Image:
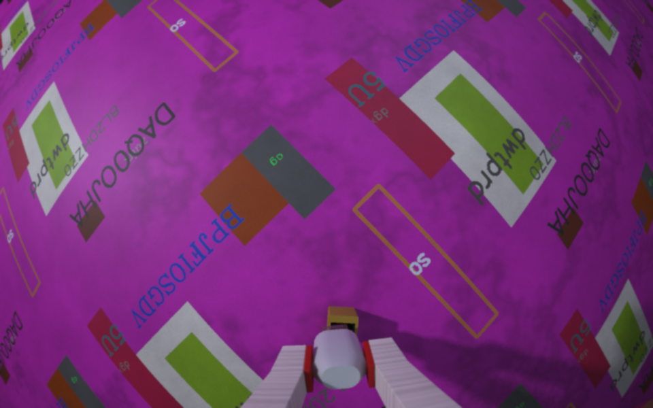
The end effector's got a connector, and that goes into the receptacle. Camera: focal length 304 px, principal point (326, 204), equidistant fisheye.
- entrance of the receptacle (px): (342, 329)
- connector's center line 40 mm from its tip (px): (339, 368)
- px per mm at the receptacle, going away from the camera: 1.9
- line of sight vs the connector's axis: 19°
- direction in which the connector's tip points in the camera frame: [-0.02, 0.09, 1.00]
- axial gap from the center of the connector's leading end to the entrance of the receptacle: 7.9 mm
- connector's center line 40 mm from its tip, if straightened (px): (337, 366)
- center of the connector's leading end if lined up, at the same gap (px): (343, 334)

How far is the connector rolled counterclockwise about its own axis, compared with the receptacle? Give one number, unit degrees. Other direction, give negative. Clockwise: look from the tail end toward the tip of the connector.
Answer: +8

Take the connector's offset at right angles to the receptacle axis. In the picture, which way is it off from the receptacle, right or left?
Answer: left

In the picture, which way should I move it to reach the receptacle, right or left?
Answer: right

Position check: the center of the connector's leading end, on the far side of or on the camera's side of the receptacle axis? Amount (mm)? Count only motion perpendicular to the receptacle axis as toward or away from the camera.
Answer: camera's side, 1.8 mm

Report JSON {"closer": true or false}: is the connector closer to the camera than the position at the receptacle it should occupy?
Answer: {"closer": true}
